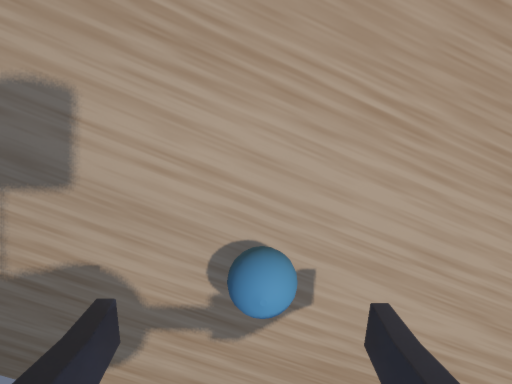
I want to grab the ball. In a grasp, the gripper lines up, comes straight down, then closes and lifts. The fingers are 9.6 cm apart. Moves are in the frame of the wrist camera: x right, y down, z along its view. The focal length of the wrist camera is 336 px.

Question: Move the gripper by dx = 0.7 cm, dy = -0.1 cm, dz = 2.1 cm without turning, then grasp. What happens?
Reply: It's held firmly, and lifts cleanly.

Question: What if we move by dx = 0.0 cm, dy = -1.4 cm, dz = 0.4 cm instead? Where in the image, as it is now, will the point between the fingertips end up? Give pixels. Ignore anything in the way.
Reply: [244, 284]

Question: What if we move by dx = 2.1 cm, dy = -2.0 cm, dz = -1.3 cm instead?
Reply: [302, 279]
